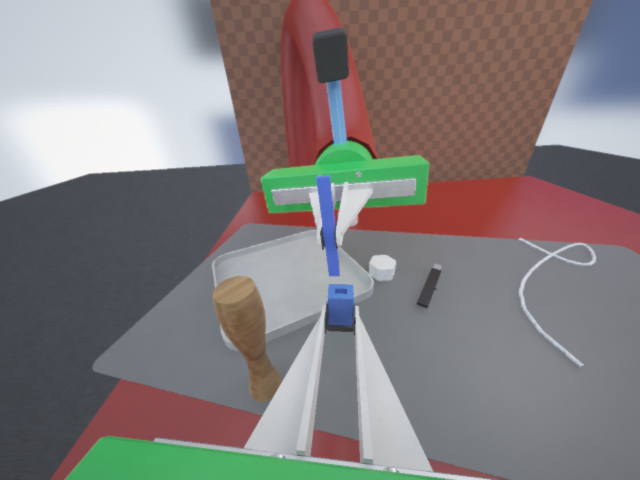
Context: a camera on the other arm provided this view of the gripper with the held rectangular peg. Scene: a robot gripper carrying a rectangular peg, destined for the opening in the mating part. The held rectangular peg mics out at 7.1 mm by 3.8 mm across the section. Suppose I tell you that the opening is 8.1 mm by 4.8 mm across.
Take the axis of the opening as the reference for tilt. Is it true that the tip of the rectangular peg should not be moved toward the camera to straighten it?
Yes

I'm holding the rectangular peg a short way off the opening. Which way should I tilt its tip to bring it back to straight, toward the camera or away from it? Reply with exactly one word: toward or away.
away

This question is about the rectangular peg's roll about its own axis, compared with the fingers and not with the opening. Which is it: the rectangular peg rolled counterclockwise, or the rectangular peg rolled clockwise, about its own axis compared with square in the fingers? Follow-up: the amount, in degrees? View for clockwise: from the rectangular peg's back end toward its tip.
Unclear from this view: somewhere between 13 deg clockwise and 18 deg counterclockwise. A closer look or another angle would help.

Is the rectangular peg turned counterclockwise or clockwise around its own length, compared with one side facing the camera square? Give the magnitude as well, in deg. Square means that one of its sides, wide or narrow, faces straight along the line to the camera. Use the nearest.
Hard to tell from this view: somewhere between 20 deg clockwise and 12 deg counterclockwise. A closer look or another angle would help.

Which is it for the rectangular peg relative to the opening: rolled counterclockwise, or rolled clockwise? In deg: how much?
Hard to tell from this view: probably between 13 deg clockwise and 19 deg counterclockwise. A closer look or another angle would help.

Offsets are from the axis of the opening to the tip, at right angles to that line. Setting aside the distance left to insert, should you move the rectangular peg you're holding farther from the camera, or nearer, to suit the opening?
Nearer

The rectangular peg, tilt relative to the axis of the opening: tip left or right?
Right

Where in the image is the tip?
(334, 274)

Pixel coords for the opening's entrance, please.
(340, 291)

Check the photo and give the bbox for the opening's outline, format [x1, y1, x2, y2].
[334, 288, 346, 293]

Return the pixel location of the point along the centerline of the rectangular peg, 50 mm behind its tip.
(326, 203)

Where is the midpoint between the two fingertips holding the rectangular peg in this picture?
(328, 241)

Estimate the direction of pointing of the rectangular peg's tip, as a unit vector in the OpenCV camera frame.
[0.12, 0.87, 0.48]

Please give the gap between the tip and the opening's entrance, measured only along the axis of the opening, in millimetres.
11.1 mm

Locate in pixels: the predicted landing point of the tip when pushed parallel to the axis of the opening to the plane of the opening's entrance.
(334, 287)
